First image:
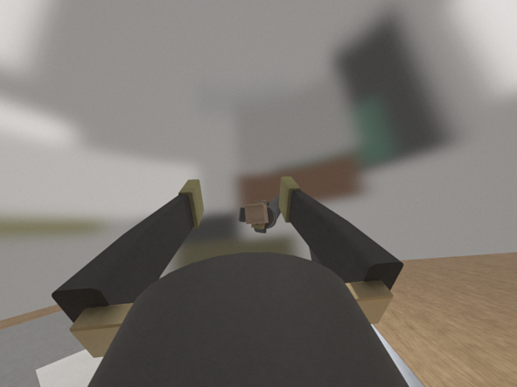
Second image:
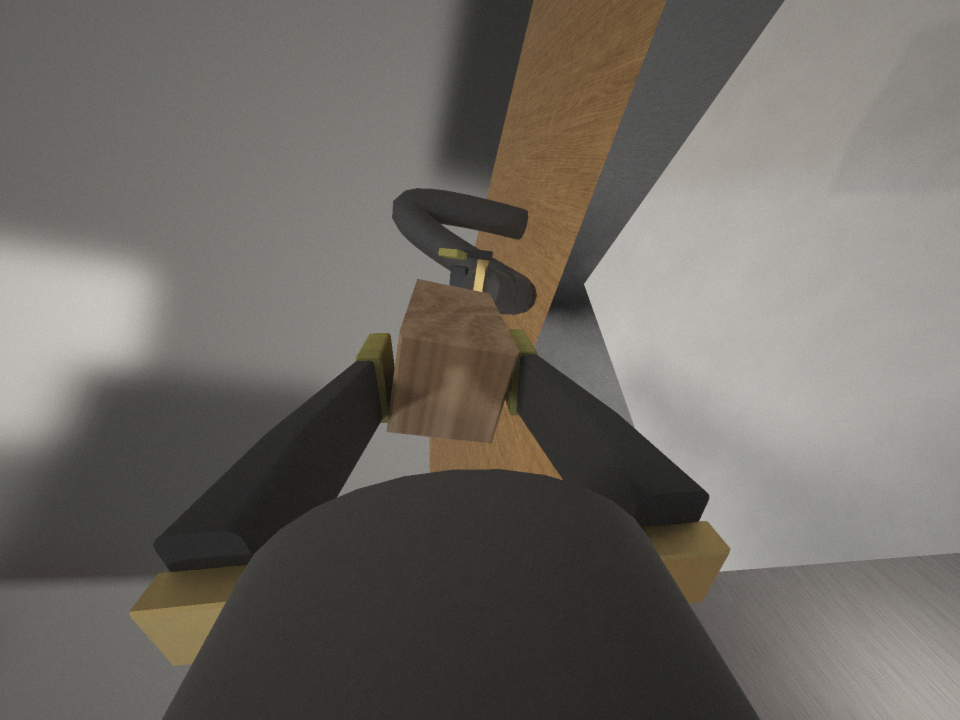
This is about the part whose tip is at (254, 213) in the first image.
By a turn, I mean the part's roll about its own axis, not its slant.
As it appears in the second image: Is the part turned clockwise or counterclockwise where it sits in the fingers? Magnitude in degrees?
clockwise, 12.5°
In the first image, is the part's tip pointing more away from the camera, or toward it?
toward
